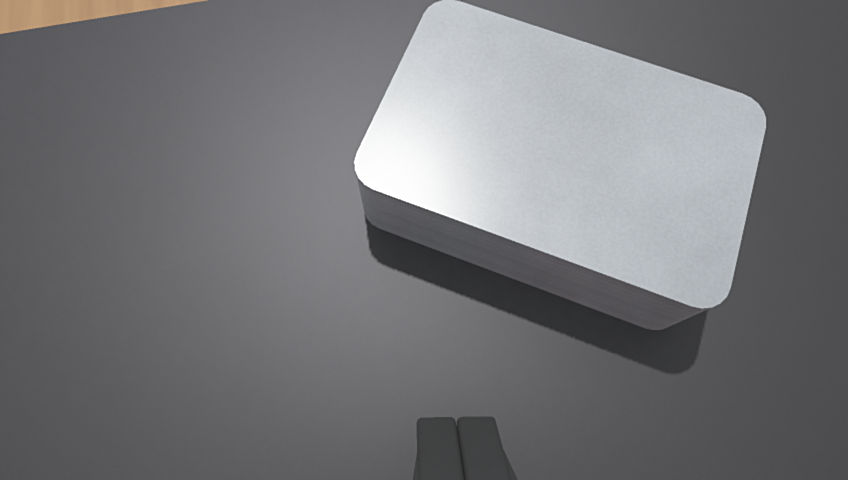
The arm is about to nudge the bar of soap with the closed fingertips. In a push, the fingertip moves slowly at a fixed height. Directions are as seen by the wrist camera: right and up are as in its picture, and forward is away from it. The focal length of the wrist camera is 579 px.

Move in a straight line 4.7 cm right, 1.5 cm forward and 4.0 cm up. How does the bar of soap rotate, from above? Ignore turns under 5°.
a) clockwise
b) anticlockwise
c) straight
b

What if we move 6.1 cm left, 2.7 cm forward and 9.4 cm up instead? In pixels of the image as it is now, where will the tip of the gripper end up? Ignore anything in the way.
(231, 74)

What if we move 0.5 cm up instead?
(455, 422)

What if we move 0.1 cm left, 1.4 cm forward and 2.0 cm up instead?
(449, 346)

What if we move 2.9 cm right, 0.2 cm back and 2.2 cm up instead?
(582, 351)

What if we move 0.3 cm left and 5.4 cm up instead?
(440, 211)
